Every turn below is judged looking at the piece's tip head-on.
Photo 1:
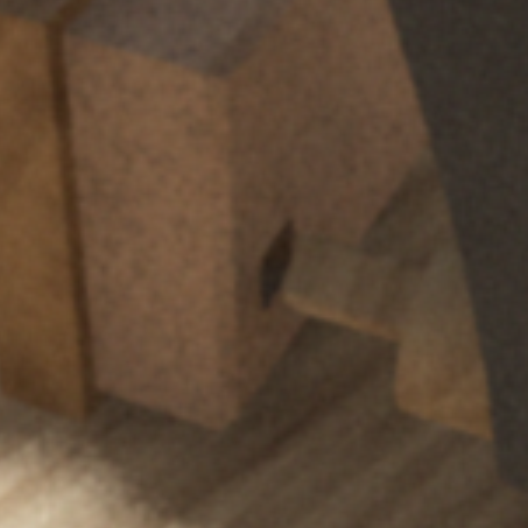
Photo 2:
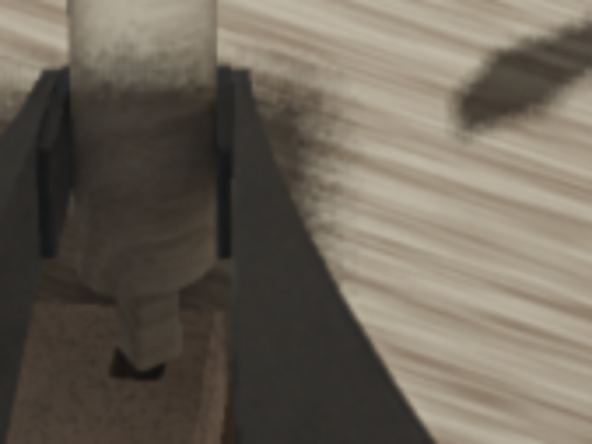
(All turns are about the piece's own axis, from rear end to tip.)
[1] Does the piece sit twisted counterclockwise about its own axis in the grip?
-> No
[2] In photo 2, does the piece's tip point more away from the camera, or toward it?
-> Away
